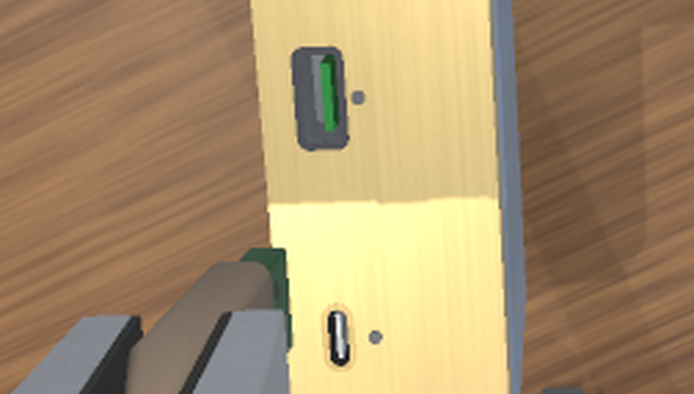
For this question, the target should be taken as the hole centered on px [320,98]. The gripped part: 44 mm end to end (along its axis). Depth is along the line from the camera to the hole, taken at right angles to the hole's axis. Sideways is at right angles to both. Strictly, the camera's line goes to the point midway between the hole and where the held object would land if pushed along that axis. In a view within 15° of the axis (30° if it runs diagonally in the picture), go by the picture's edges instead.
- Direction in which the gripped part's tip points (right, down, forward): [0.10, -0.23, 0.97]
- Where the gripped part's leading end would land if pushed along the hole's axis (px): (322, 188)
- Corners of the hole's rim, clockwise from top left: (298, 55), (334, 54), (341, 141), (305, 143)
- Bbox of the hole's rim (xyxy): [298, 54, 341, 143]
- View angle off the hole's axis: 15 deg
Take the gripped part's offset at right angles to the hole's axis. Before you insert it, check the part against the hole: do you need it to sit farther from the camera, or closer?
Closer
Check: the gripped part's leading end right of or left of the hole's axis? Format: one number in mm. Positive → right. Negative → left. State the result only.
6.0
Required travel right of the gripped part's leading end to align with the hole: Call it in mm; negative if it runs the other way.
-6.0
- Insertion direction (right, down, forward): [0.01, -0.26, 0.97]
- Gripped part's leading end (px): (271, 297)
